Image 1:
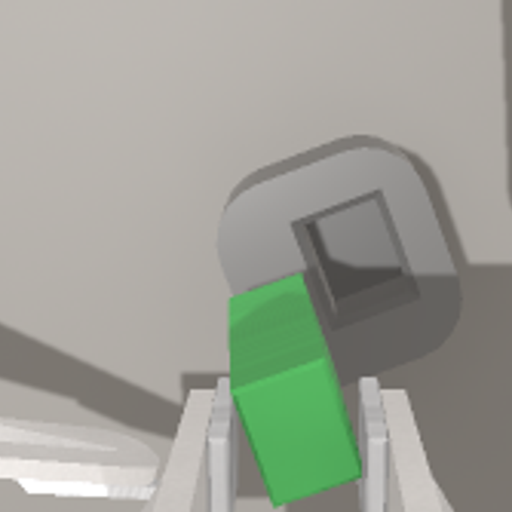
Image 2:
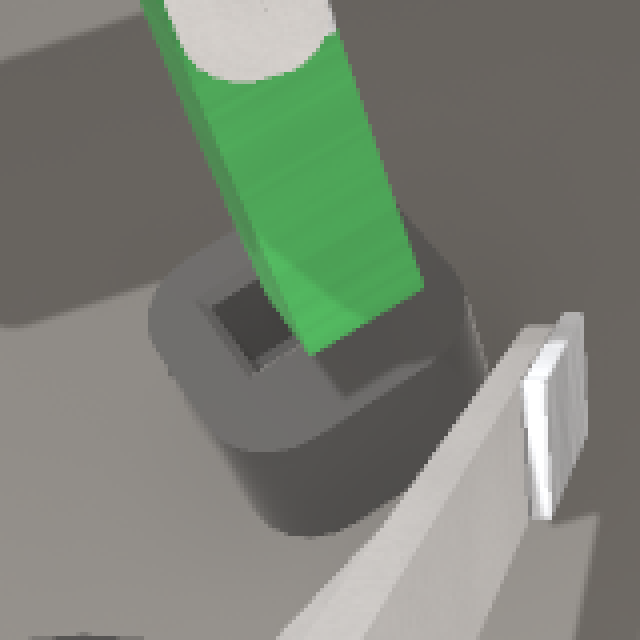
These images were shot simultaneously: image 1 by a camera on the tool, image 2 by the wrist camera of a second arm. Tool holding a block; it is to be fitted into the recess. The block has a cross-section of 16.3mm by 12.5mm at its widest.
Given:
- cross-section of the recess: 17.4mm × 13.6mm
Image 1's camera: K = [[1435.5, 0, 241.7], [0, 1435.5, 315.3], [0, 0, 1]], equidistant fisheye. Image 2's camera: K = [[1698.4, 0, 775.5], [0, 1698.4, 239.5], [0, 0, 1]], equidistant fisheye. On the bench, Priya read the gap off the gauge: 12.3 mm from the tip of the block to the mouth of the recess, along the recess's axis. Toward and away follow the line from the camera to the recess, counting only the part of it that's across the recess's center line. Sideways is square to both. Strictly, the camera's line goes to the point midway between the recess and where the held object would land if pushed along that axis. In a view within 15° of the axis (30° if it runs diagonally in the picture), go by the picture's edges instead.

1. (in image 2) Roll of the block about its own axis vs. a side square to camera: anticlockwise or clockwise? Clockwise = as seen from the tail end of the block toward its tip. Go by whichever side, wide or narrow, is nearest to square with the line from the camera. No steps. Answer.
anticlockwise

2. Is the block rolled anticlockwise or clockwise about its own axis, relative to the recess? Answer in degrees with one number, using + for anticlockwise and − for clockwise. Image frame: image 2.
-2

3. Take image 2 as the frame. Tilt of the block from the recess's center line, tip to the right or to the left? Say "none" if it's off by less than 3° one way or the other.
none

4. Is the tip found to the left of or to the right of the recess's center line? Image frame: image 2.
right

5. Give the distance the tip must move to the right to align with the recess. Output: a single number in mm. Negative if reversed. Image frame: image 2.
-7

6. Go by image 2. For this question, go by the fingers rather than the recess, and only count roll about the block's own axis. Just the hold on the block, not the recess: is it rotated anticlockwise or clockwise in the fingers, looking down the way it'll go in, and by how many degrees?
Anticlockwise, 19°

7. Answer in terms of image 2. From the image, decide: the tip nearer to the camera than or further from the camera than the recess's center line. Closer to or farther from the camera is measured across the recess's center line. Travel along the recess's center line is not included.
nearer

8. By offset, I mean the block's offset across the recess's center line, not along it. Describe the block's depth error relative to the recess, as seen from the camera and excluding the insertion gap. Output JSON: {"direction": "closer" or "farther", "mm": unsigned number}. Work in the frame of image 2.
{"direction": "closer", "mm": 14}
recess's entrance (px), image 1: x=356, y=260
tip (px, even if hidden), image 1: x=281, y=330
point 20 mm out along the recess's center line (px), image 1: x=361, y=284
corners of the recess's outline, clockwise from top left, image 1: x=300, y=227, x=375, y=199, x=410, y=293, x=336, y=320
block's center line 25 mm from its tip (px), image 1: x=287, y=367
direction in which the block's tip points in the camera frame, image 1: [-0.01, -0.21, 0.98]
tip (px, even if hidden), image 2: x=345, y=294
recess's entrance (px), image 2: x=285, y=297
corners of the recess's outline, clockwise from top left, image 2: x=207, y=300, x=316, y=234, x=365, y=295, x=253, y=364
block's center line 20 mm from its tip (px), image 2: x=301, y=182
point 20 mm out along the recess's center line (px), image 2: x=244, y=199
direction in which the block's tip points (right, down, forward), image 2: [0.07, 0.66, 0.75]
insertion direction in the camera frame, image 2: [0.03, 0.63, 0.78]
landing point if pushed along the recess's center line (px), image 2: x=367, y=353
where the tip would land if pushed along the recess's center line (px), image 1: x=282, y=313
